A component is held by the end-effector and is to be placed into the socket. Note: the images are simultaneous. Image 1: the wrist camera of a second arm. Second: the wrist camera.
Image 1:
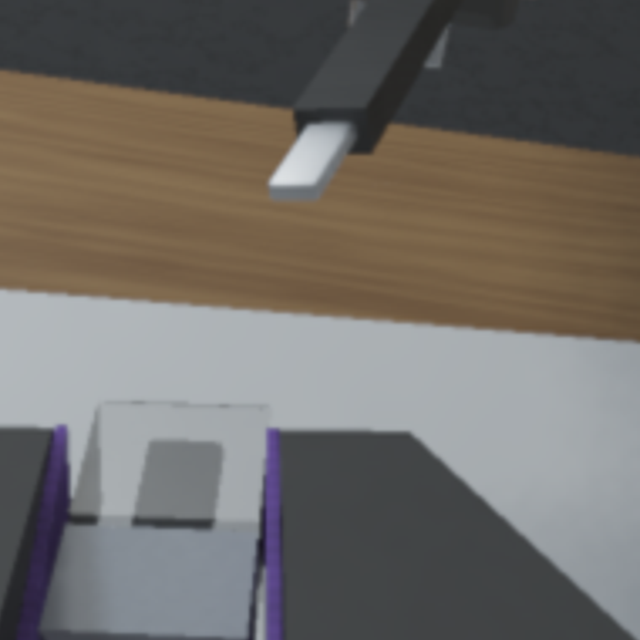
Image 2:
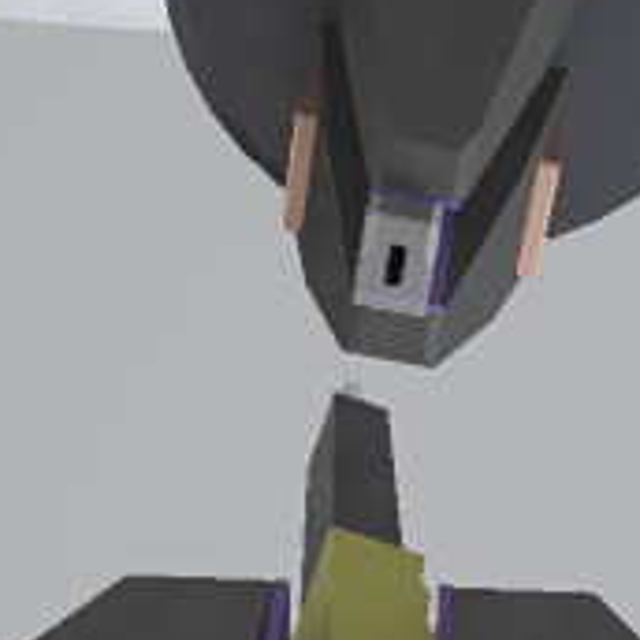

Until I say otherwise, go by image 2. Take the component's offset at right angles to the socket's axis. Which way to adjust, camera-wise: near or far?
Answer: Far.
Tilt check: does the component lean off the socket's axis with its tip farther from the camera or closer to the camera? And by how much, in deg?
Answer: farther, 14 degrees
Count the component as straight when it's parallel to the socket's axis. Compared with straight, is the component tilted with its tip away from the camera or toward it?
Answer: It's tilted with its tip away from the camera.
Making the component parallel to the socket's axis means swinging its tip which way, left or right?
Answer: right
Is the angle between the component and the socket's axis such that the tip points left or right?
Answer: left
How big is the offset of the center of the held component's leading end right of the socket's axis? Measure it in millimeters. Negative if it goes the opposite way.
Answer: -1.8
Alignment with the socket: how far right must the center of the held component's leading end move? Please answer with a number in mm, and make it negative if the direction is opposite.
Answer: +1.8
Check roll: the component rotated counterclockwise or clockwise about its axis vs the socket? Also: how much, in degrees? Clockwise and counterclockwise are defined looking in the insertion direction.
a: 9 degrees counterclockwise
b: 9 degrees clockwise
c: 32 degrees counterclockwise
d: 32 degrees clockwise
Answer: b
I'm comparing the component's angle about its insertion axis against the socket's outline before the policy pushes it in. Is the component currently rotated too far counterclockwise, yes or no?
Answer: No.
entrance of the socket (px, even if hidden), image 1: [185, 453]
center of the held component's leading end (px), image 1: [293, 192]
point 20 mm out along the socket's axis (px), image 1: [211, 302]
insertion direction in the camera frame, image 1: [-0.06, 0.51, -0.86]
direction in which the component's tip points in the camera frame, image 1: [-0.30, 0.54, -0.79]
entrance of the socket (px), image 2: [395, 265]
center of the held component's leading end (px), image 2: [346, 406]
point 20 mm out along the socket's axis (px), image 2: [379, 347]
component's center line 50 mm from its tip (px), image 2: [350, 591]
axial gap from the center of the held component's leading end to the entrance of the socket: 42.9 mm
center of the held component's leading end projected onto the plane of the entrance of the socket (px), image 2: [387, 217]
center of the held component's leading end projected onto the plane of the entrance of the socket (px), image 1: [264, 478]
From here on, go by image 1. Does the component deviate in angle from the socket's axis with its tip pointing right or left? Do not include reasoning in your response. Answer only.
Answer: left
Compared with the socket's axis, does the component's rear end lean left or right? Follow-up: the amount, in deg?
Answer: right, 14 degrees
